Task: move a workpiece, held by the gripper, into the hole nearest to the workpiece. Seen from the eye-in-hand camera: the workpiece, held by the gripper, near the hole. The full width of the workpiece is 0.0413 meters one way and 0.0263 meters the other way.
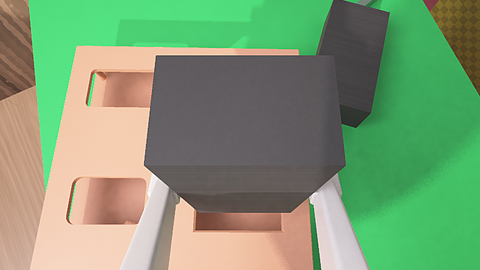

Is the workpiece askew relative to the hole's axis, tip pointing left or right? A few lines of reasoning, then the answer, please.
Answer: Tip at (244, 183)
50 mm back along its center line: (244, 151)
If it were straight, that would be at (249, 152)
The difference has a component of 4.5 px left
At about 3.16 px/mm, that's 4.5 / 3.16 = 1.4 mm
Its upper end leans asin(1.4 / 50) = 2° that way, so its tip points right
Answer: Right
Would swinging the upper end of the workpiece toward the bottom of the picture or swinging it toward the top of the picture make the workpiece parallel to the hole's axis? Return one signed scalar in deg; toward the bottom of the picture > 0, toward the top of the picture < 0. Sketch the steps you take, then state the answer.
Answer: Tip at (244, 183)
50 mm back along its center line: (244, 151)
If it were straight, that would be at (249, 152)
The difference has a component of 0.4 px toward the top of the picture
At about 3.03 px/mm, that's 0.4 / 3.03 = 0.1 mm
Its upper end leans asin(0.1 / 50) = 0° that way
Answer: 0
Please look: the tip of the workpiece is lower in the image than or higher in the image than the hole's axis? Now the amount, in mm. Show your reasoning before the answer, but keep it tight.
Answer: Tip at (244, 183), hole at (238, 200)
Gap along the axis ≈ 28.0 mm
Pushed straight in, it lands at (243, 194)
Its miss has a component of 6.7 px toward the top of the picture
Scale that way ≈ 1.84 px/mm
Offset = 6.7 / 1.84 = 3.6 mm
Answer: Higher, 3.6 mm
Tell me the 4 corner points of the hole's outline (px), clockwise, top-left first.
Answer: (197, 172), (280, 173), (282, 230), (194, 230)
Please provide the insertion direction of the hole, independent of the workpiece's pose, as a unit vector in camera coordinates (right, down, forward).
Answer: [-0.03, 0.34, 0.94]
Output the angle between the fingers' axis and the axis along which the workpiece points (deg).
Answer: 69°
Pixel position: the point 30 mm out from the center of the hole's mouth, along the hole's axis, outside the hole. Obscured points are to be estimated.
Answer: (239, 190)
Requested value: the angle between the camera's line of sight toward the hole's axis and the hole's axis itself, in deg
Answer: 8°
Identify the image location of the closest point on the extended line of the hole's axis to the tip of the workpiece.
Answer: (239, 191)
